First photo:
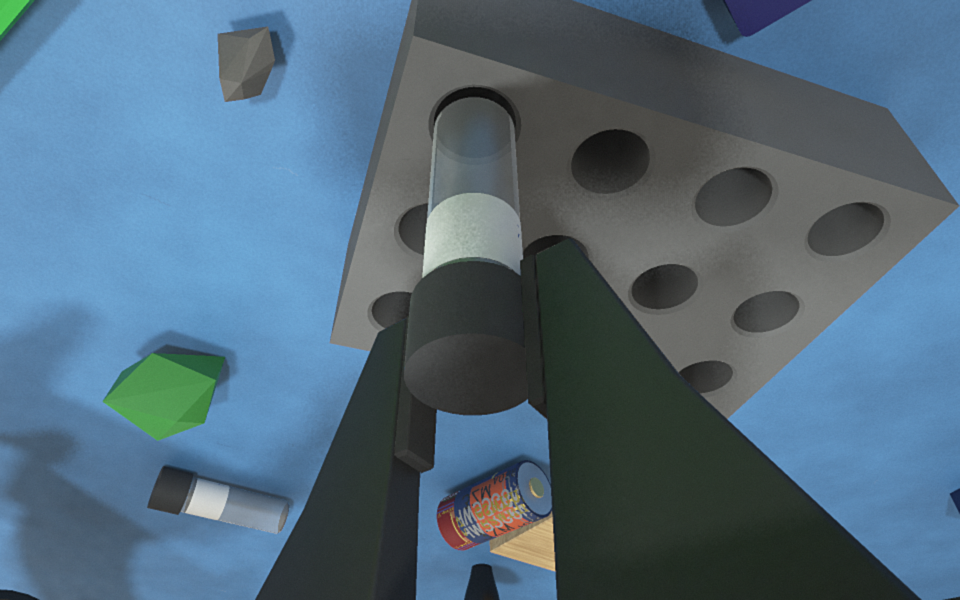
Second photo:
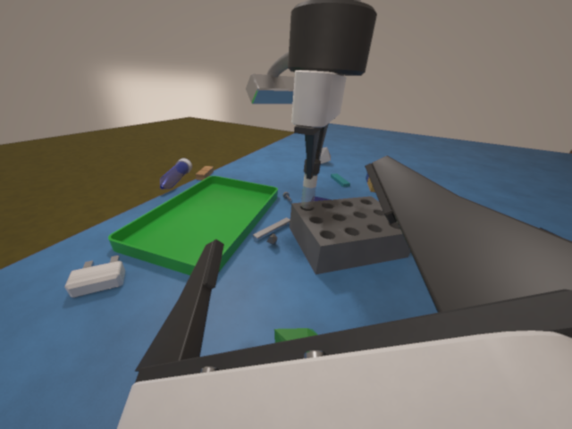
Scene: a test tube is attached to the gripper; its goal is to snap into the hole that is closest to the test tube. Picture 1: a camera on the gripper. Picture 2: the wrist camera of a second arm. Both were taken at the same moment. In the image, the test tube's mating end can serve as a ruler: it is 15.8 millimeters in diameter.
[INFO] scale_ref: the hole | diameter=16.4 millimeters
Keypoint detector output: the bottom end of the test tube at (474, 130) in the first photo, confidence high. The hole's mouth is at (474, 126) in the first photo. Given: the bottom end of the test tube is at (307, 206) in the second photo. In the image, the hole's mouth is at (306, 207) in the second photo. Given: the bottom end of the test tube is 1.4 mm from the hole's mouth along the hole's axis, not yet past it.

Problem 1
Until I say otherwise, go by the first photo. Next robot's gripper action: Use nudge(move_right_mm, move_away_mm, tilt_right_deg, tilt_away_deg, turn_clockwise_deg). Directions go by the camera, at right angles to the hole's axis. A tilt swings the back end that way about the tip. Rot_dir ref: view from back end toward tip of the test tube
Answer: nudge(0.1, 0.1, 0, 0, 0)
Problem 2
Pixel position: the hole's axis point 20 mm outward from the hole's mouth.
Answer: (474, 190)
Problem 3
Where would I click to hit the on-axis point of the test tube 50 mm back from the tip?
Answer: (473, 323)
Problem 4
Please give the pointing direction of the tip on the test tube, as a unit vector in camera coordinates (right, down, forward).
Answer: [0.00, -0.74, 0.67]
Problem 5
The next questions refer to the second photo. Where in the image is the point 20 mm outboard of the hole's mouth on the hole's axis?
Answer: (308, 193)
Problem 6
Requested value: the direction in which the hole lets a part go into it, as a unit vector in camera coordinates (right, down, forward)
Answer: [-0.06, 0.86, 0.51]
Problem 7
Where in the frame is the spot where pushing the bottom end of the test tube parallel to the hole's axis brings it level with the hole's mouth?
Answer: (306, 207)
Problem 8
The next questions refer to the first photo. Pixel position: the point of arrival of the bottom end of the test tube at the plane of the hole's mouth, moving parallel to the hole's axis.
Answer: (474, 126)
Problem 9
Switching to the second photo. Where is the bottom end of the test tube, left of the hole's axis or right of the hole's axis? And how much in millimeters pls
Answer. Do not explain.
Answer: 0 mm
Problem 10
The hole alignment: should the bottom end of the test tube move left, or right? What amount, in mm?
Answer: 0 mm
